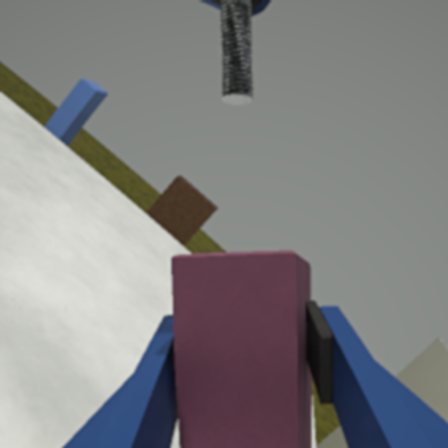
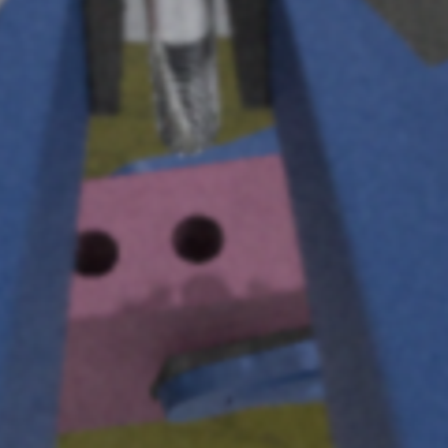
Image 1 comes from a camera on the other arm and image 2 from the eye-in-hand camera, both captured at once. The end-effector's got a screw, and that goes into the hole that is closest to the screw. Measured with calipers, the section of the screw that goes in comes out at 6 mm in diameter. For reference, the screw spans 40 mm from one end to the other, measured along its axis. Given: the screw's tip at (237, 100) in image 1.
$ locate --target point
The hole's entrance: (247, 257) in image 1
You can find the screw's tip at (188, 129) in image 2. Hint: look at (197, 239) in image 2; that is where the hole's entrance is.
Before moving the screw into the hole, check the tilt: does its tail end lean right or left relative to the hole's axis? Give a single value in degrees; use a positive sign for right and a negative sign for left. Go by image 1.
1
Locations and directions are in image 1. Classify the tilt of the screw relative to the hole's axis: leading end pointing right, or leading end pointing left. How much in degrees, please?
Left, 1 deg
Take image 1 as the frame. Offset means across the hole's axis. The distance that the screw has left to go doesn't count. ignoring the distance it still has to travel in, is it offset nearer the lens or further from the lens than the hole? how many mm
further from the lens, 1.0 mm
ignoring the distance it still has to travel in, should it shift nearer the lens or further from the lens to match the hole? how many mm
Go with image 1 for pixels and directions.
nearer the lens, 1.0 mm
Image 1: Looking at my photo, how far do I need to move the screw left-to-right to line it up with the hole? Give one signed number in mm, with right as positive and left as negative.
+0.7 mm
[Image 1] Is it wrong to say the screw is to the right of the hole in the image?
Yes
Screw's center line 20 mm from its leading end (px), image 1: (235, 7)
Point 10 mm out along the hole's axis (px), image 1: (245, 201)
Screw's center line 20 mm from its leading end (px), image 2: (180, 16)
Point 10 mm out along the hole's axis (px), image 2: (197, 204)
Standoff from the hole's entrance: 29.6 mm
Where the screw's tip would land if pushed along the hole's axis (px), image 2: (191, 246)
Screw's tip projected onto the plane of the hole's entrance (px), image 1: (243, 257)
